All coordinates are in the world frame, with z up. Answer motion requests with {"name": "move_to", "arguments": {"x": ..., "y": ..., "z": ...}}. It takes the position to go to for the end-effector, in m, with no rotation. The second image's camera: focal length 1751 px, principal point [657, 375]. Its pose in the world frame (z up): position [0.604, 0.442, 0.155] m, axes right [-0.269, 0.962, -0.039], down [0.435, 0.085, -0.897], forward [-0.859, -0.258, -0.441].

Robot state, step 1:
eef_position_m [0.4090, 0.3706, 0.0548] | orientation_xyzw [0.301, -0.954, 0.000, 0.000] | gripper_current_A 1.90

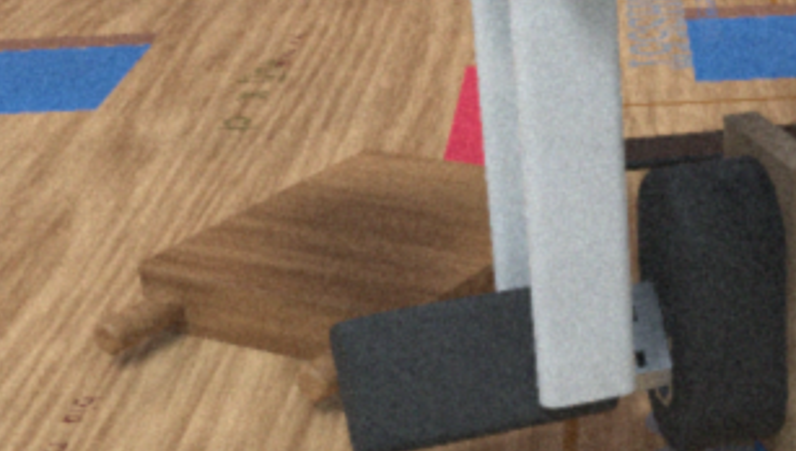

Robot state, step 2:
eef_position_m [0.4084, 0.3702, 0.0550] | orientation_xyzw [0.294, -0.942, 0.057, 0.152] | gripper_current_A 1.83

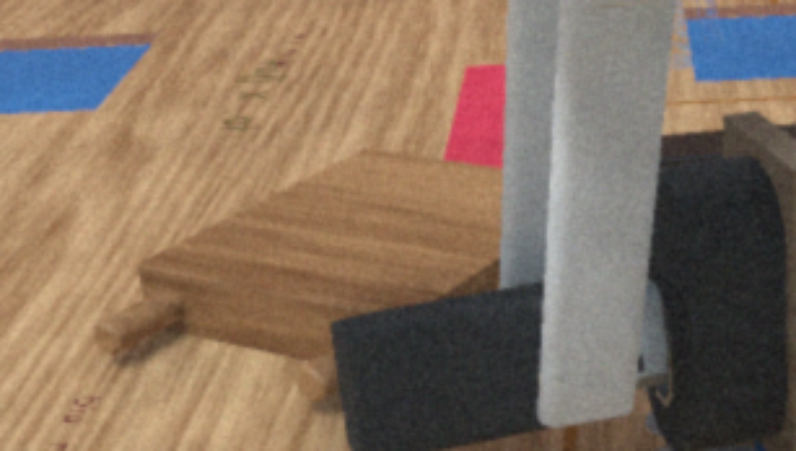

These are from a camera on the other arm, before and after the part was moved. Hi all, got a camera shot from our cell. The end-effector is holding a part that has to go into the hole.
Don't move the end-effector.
{"name": "move_to", "arguments": {"x": 0.4084, "y": 0.3702, "z": 0.0550}}
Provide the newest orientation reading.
[0.294, -0.942, 0.057, 0.152]
